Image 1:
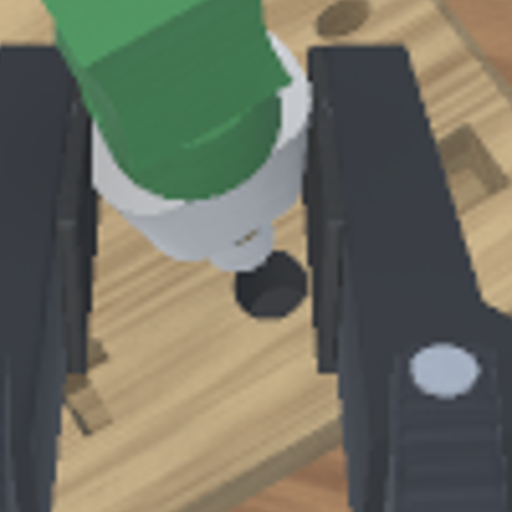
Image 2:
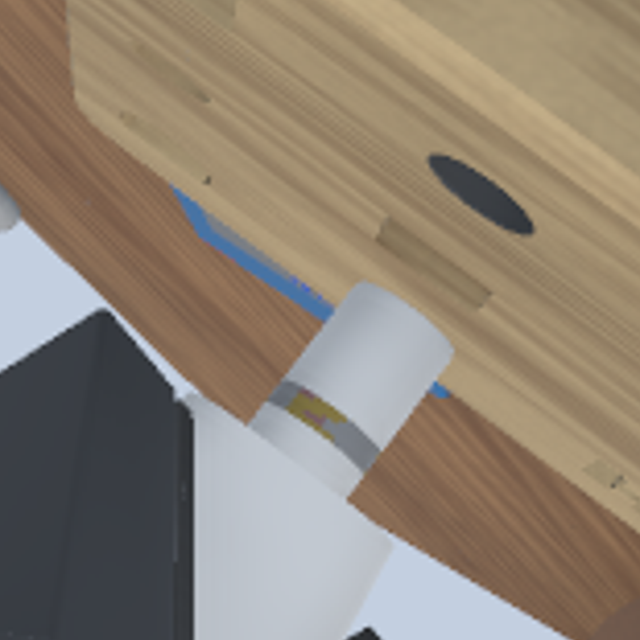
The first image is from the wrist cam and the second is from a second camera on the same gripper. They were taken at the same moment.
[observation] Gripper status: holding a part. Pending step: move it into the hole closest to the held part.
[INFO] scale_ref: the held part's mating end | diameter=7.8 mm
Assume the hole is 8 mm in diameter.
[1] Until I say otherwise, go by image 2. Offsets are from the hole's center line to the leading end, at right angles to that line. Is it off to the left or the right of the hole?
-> right
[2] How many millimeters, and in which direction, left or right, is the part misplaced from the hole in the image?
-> 1.0 mm, right
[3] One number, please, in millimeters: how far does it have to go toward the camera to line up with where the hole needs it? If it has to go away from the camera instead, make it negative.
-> +3.2 mm
